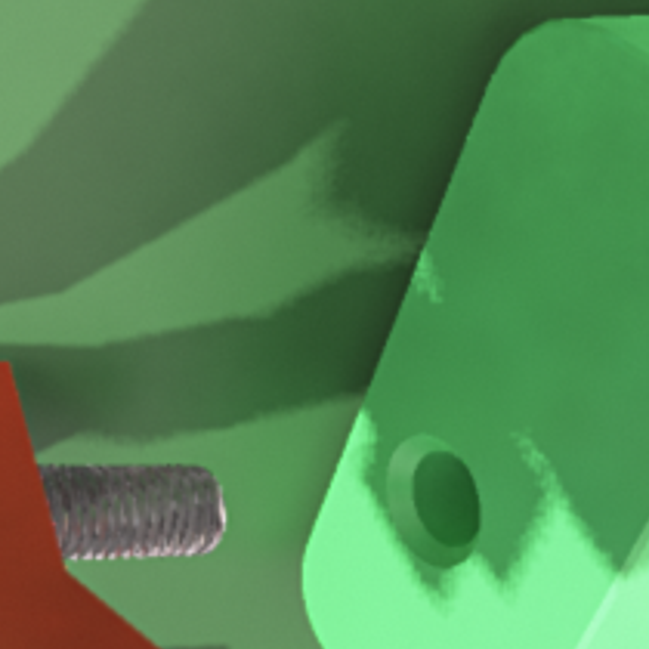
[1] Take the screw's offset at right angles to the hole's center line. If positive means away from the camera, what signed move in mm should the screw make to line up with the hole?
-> -3 mm
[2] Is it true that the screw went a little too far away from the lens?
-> Yes
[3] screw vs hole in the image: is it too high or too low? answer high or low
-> high
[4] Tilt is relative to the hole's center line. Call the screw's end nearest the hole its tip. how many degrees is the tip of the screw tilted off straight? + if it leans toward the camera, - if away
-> -7°
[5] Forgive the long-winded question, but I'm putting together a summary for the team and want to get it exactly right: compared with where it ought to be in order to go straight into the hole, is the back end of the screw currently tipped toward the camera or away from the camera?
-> Toward
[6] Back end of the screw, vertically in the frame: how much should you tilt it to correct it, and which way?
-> 7°, down
